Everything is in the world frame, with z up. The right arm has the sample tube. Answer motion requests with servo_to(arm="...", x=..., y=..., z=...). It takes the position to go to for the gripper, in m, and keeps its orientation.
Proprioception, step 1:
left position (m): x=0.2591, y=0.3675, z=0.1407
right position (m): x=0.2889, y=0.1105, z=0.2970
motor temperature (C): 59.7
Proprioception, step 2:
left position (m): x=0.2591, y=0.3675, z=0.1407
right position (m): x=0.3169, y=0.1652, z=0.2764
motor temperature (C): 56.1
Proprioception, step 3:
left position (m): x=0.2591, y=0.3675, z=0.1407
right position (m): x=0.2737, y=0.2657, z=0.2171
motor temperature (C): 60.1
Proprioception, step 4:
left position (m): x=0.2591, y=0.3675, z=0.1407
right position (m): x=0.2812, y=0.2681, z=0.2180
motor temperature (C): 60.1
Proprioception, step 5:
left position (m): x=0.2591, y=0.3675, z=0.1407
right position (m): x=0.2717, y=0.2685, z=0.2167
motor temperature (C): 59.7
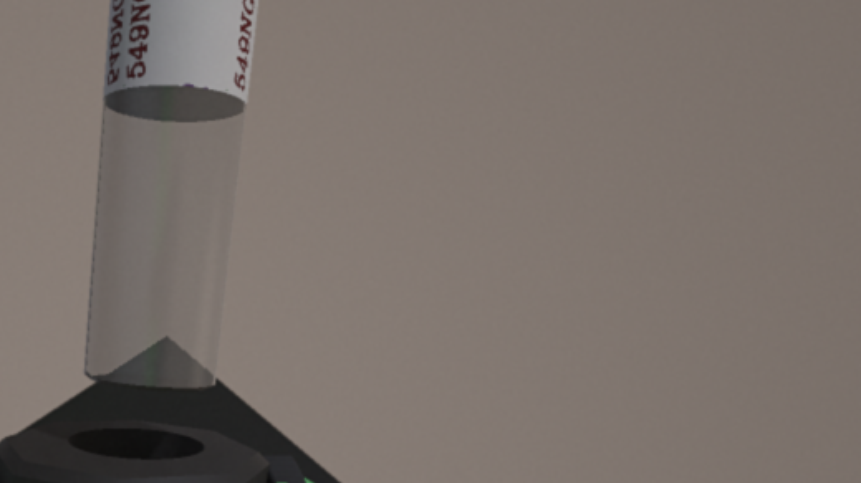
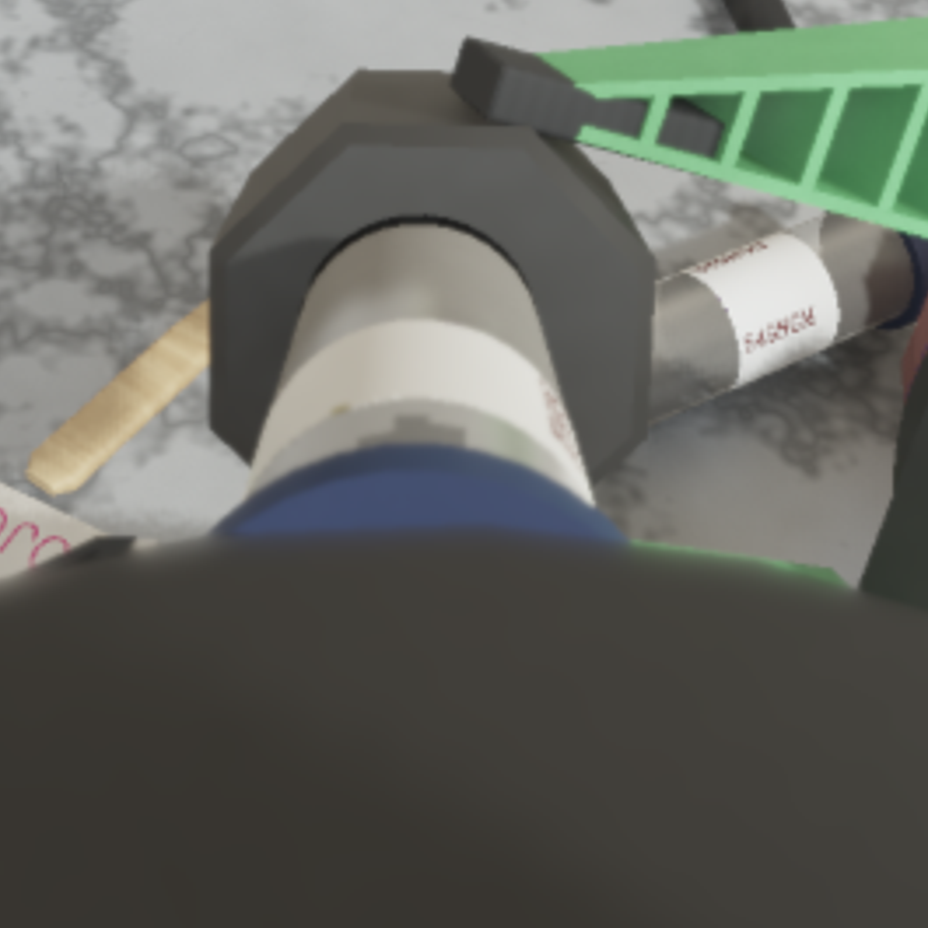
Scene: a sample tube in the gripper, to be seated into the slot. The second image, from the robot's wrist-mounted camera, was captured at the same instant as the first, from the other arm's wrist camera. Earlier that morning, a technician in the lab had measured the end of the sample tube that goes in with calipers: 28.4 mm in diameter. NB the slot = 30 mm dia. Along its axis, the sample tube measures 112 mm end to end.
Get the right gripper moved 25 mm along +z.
servo_to(arm="right", x=0.2717, y=0.2685, z=0.2417)
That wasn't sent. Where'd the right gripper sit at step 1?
x=0.2889, y=0.1105, z=0.2970
